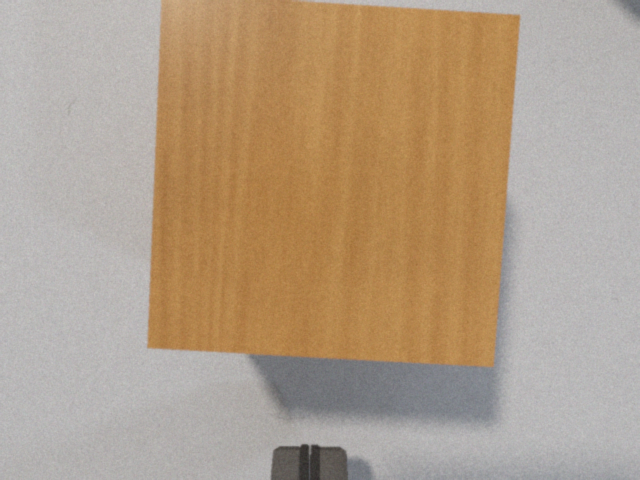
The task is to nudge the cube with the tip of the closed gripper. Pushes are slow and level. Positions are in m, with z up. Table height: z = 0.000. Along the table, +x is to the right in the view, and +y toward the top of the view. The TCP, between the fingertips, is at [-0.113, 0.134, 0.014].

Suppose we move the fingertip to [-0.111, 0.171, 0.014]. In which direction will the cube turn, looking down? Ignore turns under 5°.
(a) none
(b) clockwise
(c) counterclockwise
a

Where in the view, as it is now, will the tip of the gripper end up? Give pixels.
[321, 278]

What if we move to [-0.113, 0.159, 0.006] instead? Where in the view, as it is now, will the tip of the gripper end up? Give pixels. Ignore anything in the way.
[309, 329]

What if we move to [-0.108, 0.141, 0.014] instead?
[333, 423]

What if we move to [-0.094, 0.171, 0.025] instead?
[414, 288]
